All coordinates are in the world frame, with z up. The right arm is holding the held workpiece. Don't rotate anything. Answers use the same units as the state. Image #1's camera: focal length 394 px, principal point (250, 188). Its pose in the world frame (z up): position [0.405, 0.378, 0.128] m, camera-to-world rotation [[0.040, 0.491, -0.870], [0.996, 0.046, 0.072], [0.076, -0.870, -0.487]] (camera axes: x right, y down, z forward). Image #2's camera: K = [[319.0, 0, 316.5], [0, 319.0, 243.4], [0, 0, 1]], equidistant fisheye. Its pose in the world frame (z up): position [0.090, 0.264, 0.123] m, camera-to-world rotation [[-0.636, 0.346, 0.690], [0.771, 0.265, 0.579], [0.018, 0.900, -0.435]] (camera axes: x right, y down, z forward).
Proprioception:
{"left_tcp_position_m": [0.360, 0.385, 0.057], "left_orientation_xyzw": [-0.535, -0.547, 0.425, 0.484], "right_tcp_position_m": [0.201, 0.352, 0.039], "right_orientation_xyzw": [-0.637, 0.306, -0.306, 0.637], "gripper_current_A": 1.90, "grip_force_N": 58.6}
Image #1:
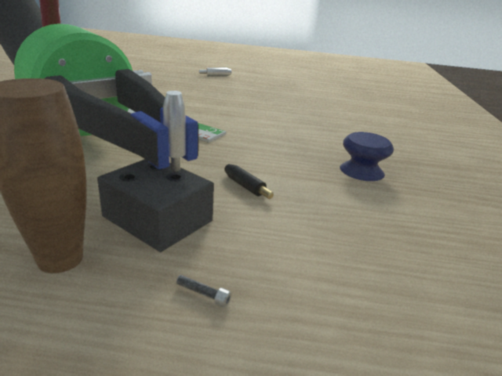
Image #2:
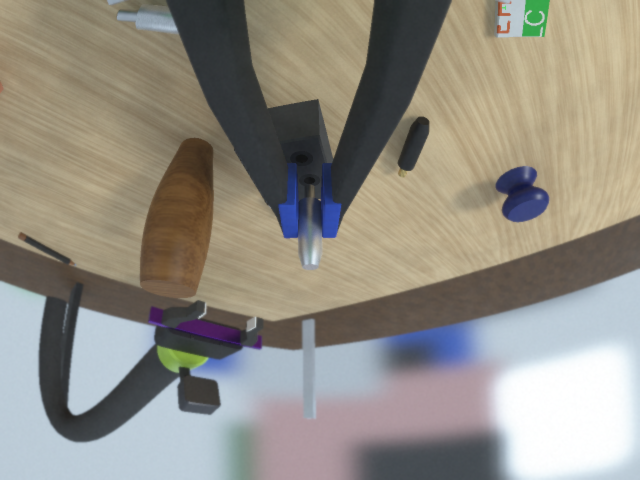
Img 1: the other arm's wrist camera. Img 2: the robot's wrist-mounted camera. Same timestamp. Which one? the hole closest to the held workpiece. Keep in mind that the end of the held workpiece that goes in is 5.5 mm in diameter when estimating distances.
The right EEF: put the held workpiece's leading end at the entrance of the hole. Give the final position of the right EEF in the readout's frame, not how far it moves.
[0.201, 0.352, 0.035]
